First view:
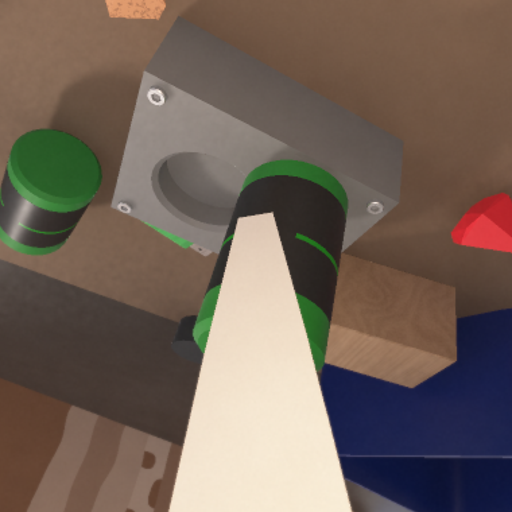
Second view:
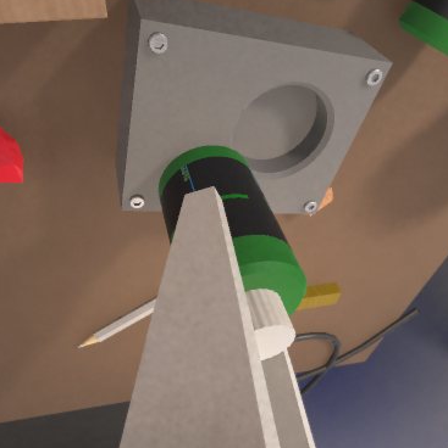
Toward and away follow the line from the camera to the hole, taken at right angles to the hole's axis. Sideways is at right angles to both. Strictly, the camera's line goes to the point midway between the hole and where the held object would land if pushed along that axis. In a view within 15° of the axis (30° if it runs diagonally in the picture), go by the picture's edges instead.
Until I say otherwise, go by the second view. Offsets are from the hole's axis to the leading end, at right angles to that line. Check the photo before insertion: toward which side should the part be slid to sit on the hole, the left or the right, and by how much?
The right, 34.7 mm
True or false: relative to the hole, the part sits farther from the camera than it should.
True
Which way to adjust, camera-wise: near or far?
Near.
